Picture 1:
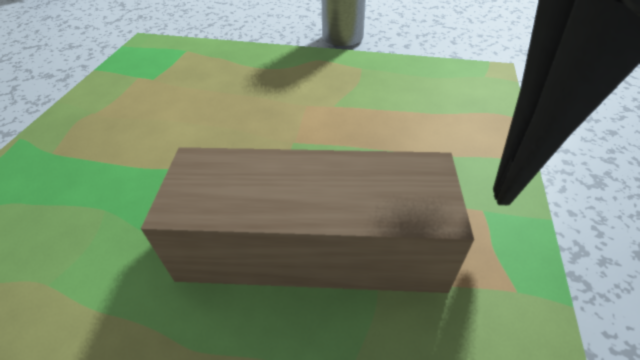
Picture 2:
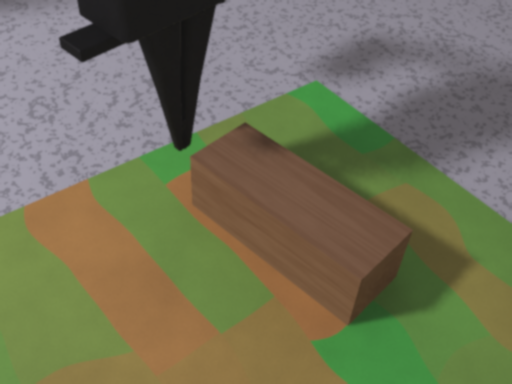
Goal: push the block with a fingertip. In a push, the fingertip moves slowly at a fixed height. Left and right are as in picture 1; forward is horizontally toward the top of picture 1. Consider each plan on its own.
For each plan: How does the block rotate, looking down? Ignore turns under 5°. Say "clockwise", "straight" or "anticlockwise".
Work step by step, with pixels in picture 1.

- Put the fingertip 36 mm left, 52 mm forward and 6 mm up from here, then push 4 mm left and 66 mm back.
Center of mass: [310, 218]
Path: [397, 112] to [411, 217]
Looking along the push, its line passes 40 mm left of the center of mass.
Pushing on the left turns it clockwise.
Answer: clockwise

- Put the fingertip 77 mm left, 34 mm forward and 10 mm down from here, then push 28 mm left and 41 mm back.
Center of mass: [310, 218]
Path: [317, 162] to [252, 230]
Looking along the push, its line passes 20 mm right of the center of mass.
Pushing on the right turns it counterclockwise.
Answer: anticlockwise

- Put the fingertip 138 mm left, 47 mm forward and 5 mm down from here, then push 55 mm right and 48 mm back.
Center of mass: [310, 218]
Path: [199, 141] to [302, 212]
The line of the push goes through the center of mass.
The fingertip meets that side 52° from head-on, so it slides along it, and the force ends up right of the center of mass.
That turns it counterclockwise.
Answer: anticlockwise

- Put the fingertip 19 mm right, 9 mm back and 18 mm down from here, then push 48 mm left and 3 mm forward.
Center of mass: [310, 218]
Path: [537, 240] to [425, 237]
Looking along the push, its line passes 1 mm right of the center of mass.
That leaves almost no lever to turn it.
Answer: straight

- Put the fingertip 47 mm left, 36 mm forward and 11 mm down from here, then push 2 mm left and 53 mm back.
Center of mass: [310, 218]
Path: [376, 158] to [384, 247]
Looking along the push, its line passes 31 mm left of the center of mass.
Pushing on the left turns it clockwise.
Answer: clockwise

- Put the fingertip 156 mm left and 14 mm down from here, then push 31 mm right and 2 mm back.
Center of mass: [310, 218]
Path: [143, 225] to [209, 227]
The line of the push goes through the center of mass.
That leaves almost no lever to turn it.
Answer: straight
